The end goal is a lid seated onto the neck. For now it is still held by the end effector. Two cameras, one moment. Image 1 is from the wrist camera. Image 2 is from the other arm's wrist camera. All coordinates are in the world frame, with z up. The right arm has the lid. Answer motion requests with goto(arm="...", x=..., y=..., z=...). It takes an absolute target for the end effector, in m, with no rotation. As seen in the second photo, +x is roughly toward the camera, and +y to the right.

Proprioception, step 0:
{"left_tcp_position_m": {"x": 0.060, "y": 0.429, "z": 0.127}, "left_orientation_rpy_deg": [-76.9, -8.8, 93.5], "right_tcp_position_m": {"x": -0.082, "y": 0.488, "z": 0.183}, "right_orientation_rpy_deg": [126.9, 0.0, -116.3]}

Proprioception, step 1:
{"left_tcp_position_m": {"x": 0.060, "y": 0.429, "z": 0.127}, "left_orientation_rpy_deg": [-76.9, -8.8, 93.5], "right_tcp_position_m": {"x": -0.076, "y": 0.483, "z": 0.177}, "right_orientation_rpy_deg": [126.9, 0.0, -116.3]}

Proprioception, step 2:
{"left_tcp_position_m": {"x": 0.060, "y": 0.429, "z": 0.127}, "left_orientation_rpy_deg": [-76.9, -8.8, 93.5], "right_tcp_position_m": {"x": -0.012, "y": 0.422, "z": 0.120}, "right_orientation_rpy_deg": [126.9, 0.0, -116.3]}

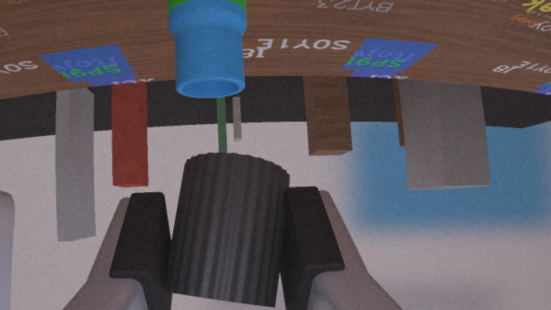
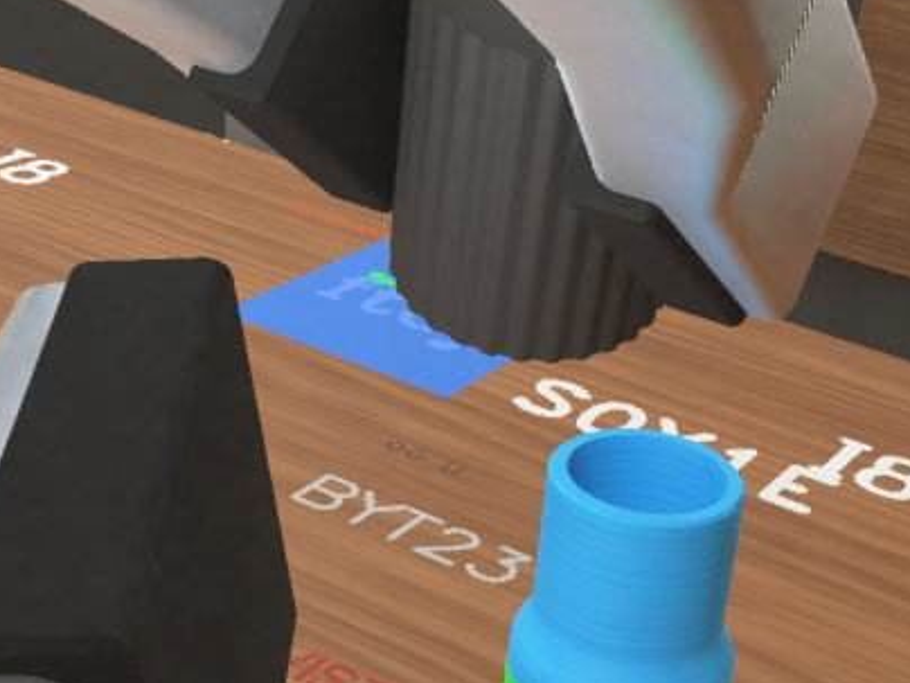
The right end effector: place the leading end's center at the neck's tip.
goto(arm="right", x=-0.026, y=0.436, z=0.093)
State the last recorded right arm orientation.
[126.9, 0.0, -116.3]
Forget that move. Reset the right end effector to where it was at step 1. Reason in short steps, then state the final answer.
Now at {"x": -0.012, "y": 0.422, "z": 0.120}
Move by {"x": -0.064, "y": 0.061, "z": 0.057}
x: -0.012 - 0.064 = -0.076
y: 0.422 + 0.061 = 0.483
z: 0.120 + 0.057 = 0.177
Answer: goto(arm="right", x=-0.076, y=0.483, z=0.177)
